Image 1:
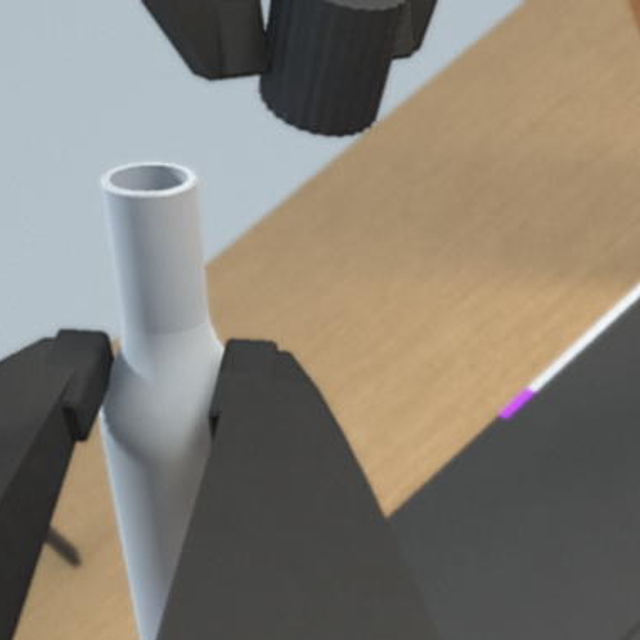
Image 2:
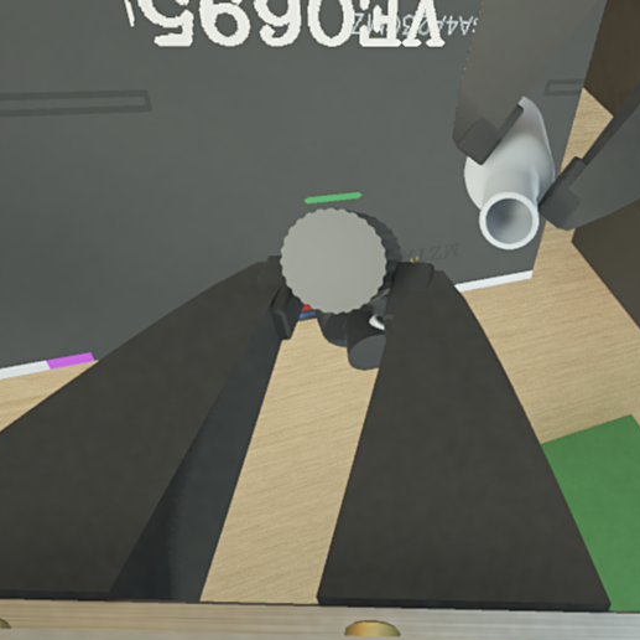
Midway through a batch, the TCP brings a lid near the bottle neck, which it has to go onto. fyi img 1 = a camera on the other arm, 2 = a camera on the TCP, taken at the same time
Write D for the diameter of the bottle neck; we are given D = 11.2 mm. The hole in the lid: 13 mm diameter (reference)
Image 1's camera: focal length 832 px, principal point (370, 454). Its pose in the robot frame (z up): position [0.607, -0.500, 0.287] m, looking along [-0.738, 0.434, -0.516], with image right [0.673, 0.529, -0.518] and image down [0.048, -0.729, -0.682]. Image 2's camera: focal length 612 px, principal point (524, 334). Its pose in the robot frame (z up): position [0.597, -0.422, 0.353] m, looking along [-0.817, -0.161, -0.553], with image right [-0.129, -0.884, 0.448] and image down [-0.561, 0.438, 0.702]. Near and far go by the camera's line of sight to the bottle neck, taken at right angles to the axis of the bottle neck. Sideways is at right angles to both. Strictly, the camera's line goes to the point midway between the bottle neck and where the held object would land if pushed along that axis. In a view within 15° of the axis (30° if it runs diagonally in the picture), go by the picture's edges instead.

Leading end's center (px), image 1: (318, 99)
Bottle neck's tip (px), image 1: (149, 177)
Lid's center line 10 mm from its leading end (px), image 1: (333, 29)
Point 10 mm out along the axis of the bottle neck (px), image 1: (138, 88)
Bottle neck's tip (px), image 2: (509, 221)
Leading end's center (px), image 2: (357, 258)
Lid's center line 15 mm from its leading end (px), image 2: (337, 261)
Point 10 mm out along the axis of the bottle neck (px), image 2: (508, 239)
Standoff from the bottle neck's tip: 4.0 mm
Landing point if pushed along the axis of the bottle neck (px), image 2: (362, 250)
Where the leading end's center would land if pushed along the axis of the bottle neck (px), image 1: (318, 129)
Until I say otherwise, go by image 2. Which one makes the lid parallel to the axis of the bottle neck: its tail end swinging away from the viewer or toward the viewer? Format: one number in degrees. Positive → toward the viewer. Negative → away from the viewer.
-20
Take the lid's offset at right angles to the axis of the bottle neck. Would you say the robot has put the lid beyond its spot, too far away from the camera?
Yes
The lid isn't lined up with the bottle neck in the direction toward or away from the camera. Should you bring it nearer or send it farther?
Nearer
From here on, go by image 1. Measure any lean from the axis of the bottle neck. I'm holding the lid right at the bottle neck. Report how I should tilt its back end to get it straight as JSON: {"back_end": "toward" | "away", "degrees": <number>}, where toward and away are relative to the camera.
{"back_end": "away", "degrees": 19}
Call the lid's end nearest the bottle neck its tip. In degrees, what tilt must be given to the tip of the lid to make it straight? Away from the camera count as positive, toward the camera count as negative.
-19°
